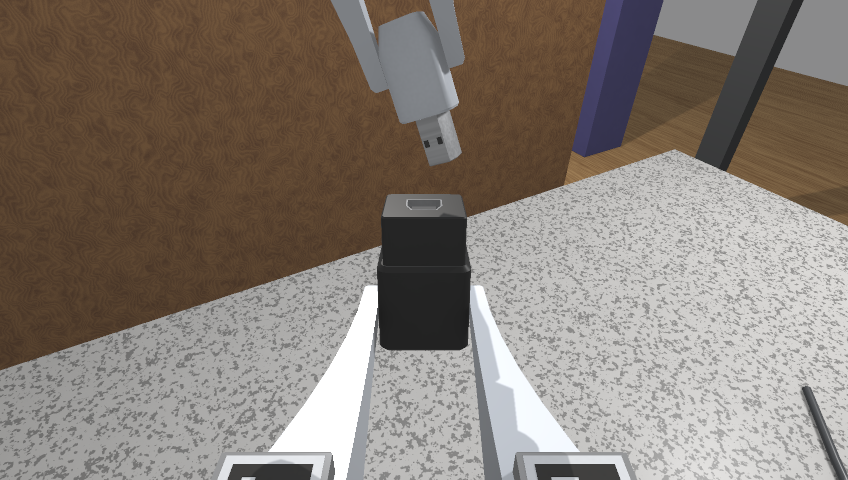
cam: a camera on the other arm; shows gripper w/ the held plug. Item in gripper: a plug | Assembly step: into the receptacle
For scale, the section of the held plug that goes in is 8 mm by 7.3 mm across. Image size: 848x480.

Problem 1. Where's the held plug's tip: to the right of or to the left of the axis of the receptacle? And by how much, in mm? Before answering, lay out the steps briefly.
Tip at [444, 160], receptacle at [424, 204]
Gap along the axis ≈ 11.5 mm
Pushed straight in, it lands at [443, 203]
Its miss has a component of 19.4 px to the right
Scale that way ≈ 3.77 px/mm
Offset = 19.4 / 3.77 = 5.1 mm
So: 5.1 mm right
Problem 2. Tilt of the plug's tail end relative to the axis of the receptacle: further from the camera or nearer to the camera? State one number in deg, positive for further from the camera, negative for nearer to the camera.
2
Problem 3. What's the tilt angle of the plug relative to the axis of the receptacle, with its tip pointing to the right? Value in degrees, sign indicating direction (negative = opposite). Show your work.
Tip at [444, 160]
30 mm back along its center line: [407, 40]
If it were straight, that would be at [446, 33]
The difference has a component of 38.7 px to the left
At about 4.24 px/mm, that's 38.7 / 4.24 = 9.1 mm
Its tail end leans asin(9.1 / 30) = 18° that way, so its tip points to the right
So: 18
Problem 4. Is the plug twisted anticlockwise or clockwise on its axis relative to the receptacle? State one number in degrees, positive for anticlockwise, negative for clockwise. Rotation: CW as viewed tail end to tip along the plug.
-19
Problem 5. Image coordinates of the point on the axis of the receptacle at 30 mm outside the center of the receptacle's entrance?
[424, 85]
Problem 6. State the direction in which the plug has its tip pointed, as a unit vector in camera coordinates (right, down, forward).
[0.30, 0.90, 0.31]
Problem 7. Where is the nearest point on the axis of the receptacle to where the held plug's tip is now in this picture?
[424, 161]
